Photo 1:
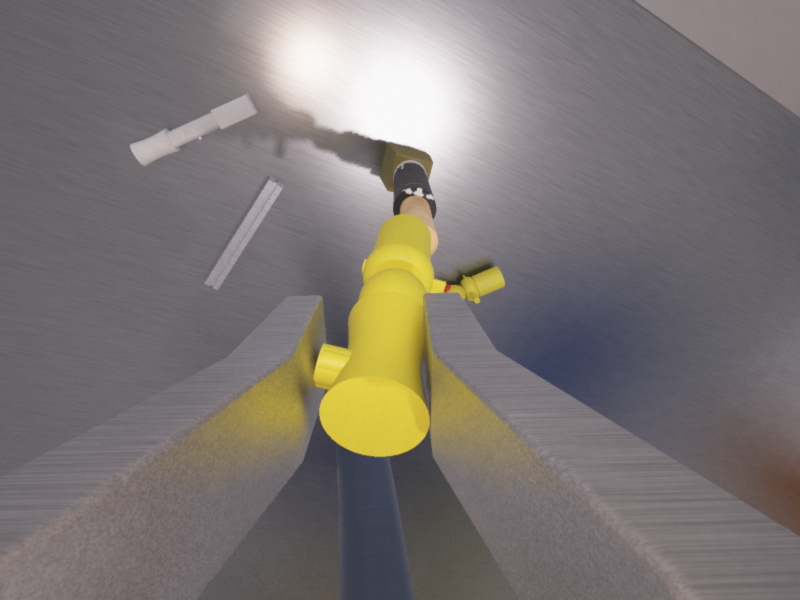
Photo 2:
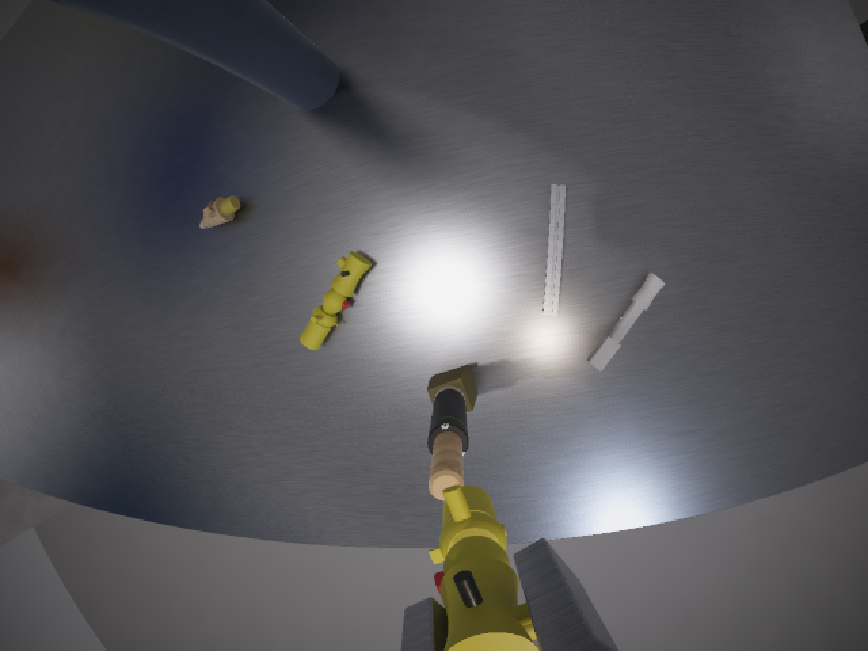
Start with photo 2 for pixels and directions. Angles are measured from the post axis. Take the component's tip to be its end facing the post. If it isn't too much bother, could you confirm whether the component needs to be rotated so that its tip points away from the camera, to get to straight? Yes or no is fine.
No
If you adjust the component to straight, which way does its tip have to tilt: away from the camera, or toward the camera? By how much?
Toward the camera, 6 degrees
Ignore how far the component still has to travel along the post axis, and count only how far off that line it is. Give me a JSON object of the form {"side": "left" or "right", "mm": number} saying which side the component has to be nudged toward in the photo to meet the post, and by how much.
{"side": "left", "mm": 8}
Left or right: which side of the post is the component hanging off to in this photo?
right
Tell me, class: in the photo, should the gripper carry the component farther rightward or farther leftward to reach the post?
It should carry it farther leftward.
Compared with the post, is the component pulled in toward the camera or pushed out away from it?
Pushed out
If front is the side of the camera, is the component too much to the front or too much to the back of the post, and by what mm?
Too much to the back, 2 mm.
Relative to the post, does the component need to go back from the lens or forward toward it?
Forward toward the lens, 2 mm.
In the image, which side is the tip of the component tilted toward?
Left
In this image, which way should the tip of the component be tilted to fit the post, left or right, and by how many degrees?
Right, 2 degrees
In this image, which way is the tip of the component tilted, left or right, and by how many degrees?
Left, 2 degrees
